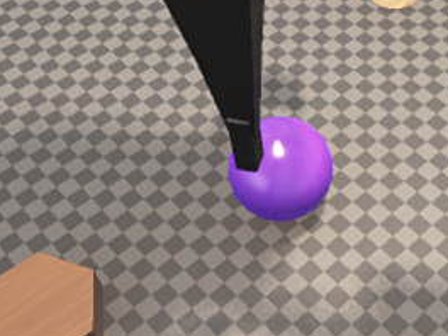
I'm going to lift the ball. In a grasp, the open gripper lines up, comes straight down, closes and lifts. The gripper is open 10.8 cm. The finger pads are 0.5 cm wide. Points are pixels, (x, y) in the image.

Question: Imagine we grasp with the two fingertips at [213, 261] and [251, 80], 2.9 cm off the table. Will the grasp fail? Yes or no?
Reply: Yes
